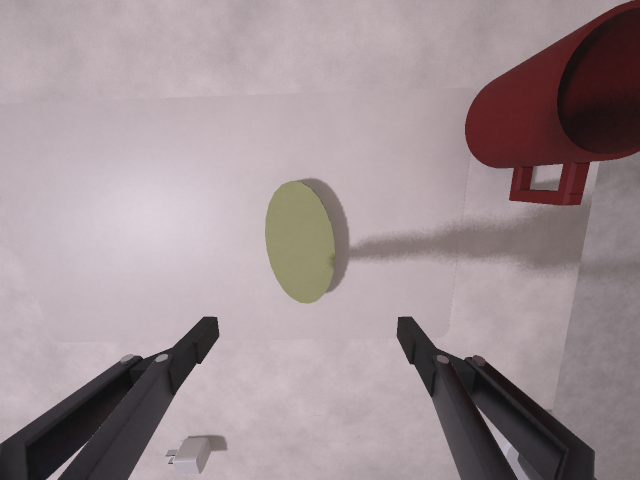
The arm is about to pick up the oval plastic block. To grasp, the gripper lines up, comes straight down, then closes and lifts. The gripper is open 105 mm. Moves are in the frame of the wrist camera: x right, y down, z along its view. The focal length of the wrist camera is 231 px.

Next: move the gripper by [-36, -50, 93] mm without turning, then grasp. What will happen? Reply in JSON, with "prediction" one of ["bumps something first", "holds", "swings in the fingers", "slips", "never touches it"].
{"prediction": "bumps something first"}

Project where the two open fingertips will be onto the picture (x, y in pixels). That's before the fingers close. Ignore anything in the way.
[223, 240] and [328, 240]

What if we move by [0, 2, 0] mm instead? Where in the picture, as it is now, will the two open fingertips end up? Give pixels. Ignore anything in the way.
[218, 329] and [397, 330]

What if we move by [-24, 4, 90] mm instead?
[234, 295] and [341, 295]
